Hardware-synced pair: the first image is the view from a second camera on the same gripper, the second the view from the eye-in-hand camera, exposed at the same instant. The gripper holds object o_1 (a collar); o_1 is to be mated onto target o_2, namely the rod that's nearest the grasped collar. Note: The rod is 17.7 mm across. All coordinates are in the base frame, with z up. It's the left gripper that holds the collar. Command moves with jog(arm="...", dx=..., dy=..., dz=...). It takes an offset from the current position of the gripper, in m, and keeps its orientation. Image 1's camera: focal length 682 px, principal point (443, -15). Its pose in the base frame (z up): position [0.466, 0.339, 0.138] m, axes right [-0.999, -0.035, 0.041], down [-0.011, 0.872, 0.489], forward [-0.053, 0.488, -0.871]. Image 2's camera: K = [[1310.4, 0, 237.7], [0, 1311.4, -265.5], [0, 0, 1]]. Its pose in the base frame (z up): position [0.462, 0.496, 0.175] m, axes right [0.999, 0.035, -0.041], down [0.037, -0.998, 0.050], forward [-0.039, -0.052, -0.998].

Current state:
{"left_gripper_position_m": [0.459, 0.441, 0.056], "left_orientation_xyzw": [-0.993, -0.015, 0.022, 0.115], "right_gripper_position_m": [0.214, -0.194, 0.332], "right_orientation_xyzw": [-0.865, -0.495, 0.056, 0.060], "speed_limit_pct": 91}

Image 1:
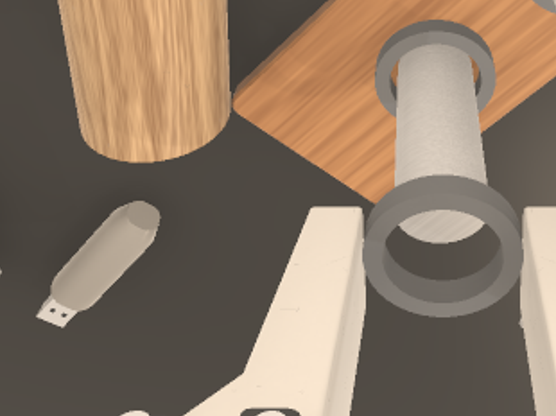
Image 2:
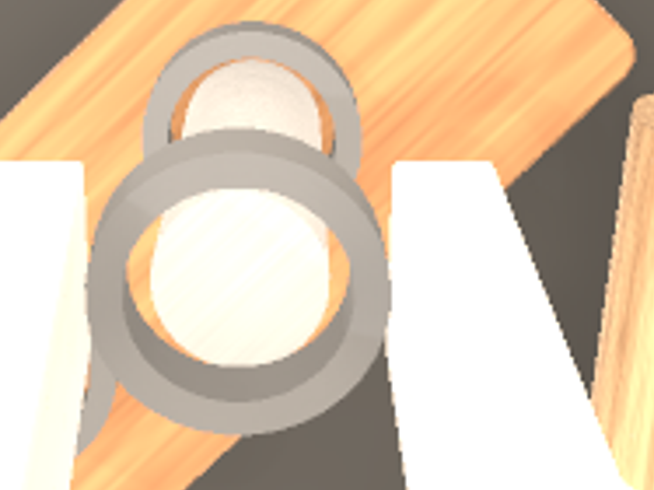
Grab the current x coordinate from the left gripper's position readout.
0.459
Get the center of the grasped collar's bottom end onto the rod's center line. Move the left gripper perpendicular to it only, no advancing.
jog(arm="left", dx=0.000, dy=-0.003, dz=0.000)
